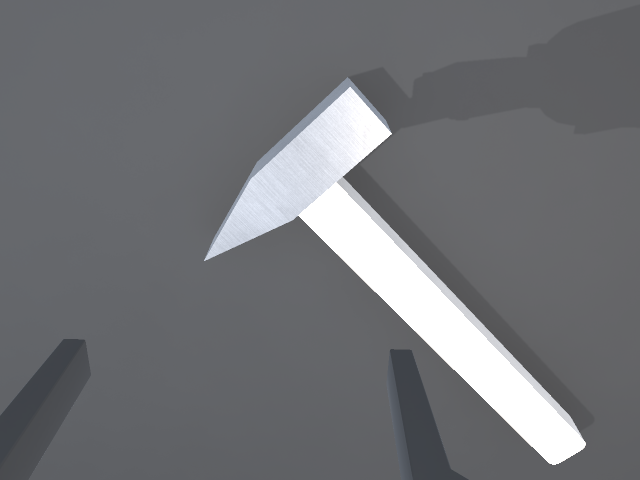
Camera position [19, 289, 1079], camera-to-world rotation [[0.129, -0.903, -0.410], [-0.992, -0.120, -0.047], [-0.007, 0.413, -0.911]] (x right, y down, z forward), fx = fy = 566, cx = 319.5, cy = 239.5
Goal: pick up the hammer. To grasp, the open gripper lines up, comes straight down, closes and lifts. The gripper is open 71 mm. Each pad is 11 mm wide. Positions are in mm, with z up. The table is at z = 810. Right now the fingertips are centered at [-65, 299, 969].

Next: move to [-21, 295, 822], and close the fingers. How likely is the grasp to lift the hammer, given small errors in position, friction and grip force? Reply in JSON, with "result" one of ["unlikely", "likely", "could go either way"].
{"result": "unlikely"}

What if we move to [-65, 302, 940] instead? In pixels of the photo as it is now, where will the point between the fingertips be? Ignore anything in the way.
[239, 300]

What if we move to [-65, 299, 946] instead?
[249, 312]

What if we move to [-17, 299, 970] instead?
[254, 172]

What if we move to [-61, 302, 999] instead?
[198, 441]

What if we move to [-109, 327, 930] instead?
[159, 388]

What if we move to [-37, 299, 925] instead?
[266, 190]

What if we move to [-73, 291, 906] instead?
[285, 272]

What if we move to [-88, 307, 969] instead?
[201, 433]
